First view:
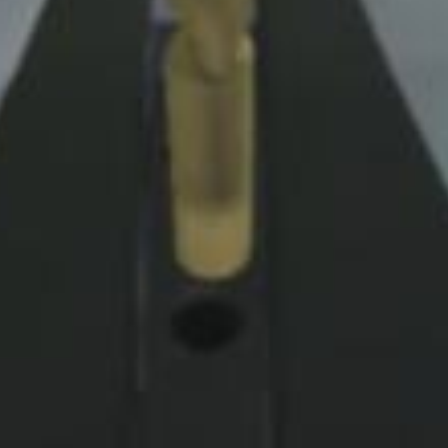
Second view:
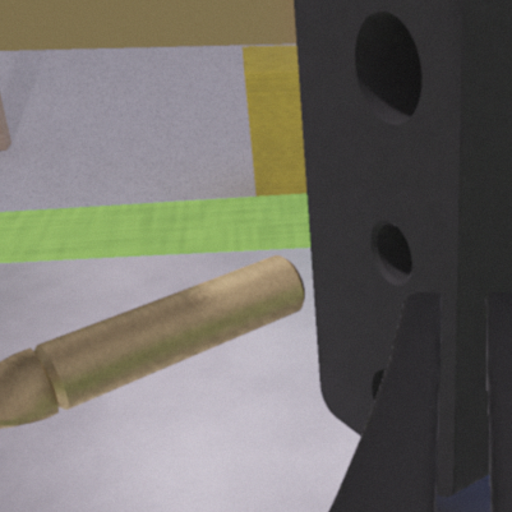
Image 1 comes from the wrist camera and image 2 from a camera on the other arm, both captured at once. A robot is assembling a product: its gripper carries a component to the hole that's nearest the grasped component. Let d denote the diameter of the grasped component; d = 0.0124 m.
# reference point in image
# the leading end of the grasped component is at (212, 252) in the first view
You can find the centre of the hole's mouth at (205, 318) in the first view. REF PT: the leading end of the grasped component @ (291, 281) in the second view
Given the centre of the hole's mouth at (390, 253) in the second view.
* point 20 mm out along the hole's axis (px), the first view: (204, 265)
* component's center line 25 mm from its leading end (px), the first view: (211, 160)
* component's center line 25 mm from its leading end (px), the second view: (179, 326)
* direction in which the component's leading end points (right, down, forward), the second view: [0.74, -0.37, 0.57]
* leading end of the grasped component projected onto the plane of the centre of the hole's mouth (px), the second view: (387, 251)
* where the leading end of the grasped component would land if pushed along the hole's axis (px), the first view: (213, 318)

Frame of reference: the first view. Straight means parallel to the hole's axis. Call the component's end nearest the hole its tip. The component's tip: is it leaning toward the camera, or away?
toward

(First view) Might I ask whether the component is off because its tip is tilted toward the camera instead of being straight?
Yes

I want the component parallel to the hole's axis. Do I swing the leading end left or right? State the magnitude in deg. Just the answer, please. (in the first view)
0 deg

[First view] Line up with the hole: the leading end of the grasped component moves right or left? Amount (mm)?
1 mm left

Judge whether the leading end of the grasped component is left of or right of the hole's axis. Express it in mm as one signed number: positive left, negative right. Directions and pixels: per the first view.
-1

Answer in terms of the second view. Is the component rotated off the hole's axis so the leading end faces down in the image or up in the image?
up

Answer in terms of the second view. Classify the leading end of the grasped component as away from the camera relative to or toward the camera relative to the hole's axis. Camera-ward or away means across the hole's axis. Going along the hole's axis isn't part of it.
away
